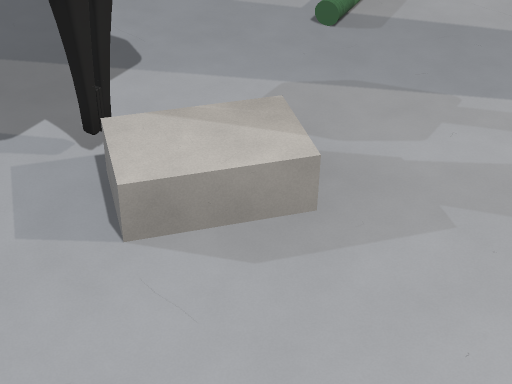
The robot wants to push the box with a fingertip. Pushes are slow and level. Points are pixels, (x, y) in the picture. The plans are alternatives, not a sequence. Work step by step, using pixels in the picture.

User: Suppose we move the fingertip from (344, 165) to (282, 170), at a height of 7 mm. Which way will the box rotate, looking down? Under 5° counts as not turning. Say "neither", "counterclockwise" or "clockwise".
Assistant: Center of mass: (207, 164)
The line of the push goes through the center of mass.
That leaves almost no lever to turn it.
Answer: neither

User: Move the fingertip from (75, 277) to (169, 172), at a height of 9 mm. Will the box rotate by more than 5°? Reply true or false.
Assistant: Center of mass: (207, 164)
Looking along the push, its line passes 16 mm left of the center of mass.
Pushing on the left turns it clockwise.
Answer: true

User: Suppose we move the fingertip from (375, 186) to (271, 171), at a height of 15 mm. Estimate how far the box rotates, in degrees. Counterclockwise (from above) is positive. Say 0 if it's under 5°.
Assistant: Center of mass: (207, 164)
The line of the push goes through the center of mass.
That leaves almost no lever to turn it.
Answer: 0
